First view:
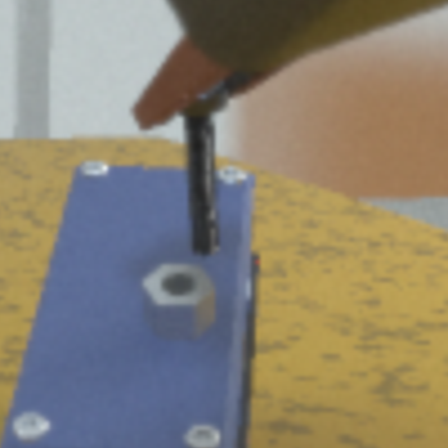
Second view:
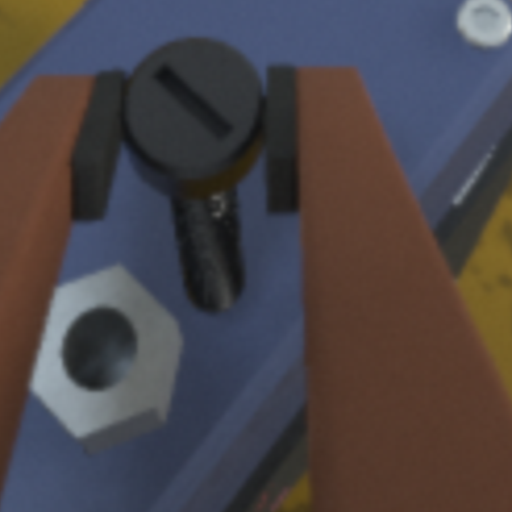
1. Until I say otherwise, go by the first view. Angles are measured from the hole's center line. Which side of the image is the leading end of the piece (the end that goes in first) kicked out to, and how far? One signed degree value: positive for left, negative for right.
-3°
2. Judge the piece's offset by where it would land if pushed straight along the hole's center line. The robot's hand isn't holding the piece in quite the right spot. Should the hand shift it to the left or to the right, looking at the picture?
It should shift it to the left.
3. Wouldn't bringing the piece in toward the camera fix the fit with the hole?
Yes
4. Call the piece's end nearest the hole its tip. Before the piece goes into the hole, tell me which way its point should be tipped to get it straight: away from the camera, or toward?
Away
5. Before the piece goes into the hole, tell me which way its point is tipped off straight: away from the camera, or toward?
Toward
